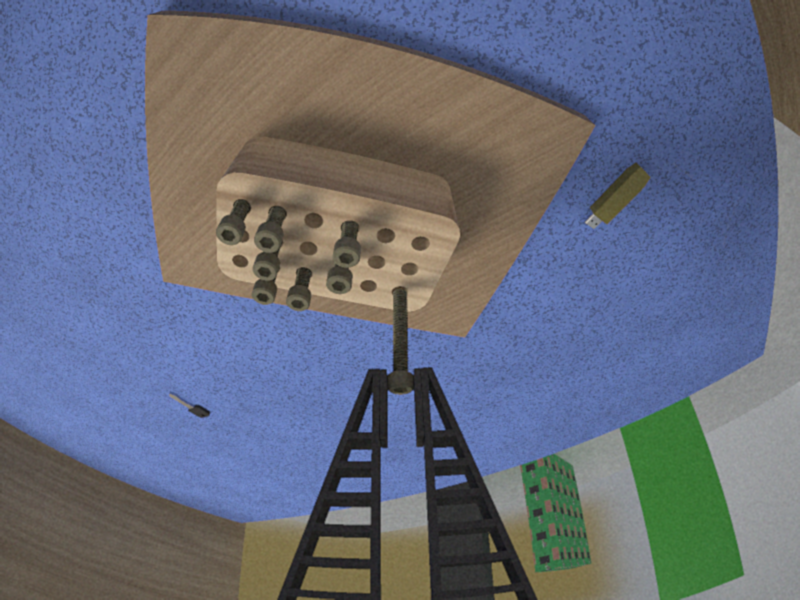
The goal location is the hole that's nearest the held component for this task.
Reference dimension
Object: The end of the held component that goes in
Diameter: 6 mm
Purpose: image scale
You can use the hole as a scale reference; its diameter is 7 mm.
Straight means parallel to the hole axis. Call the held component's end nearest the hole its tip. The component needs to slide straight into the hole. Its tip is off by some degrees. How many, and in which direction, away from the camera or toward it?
7 degrees, toward the camera.
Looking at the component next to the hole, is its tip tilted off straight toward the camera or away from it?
Its tip is tilted off toward the camera.
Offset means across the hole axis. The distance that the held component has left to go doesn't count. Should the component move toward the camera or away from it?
away
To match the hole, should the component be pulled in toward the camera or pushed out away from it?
Pushed out
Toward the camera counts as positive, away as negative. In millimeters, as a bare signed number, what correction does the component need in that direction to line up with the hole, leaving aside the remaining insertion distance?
-3
